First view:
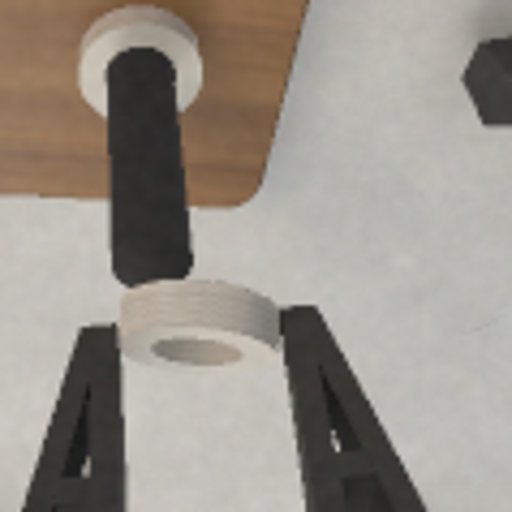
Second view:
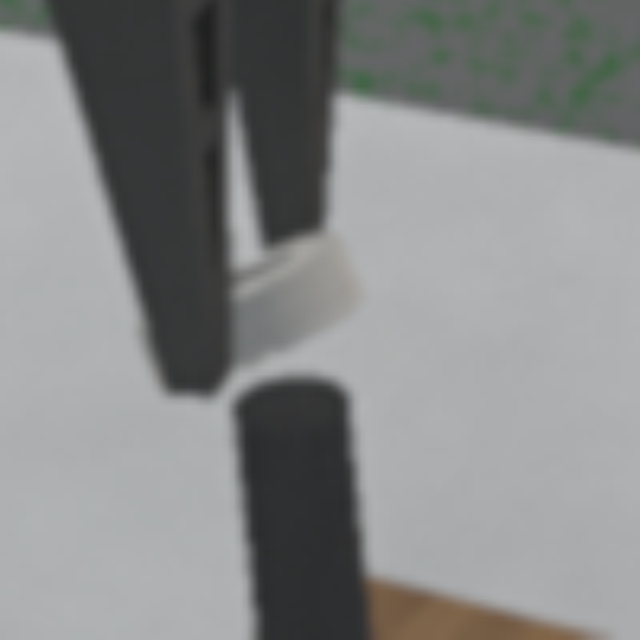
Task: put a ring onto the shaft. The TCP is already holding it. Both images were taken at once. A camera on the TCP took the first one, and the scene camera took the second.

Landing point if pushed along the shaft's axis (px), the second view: (272,435)
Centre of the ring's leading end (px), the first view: (200,306)
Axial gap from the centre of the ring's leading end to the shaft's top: 9 mm
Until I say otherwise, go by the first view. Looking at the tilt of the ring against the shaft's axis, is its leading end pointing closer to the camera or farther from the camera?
Closer
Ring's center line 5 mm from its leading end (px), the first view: (197,345)
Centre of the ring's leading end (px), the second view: (263,343)
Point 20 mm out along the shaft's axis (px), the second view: (270,199)
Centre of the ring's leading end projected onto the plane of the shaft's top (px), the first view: (195,257)
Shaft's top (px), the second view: (290,403)
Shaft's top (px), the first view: (152,263)
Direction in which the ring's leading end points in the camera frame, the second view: [0.40, 0.91, -0.07]
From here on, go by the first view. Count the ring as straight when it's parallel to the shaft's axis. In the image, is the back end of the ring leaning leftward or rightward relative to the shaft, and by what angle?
Leftward, 9°
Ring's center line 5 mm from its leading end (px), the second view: (240,290)
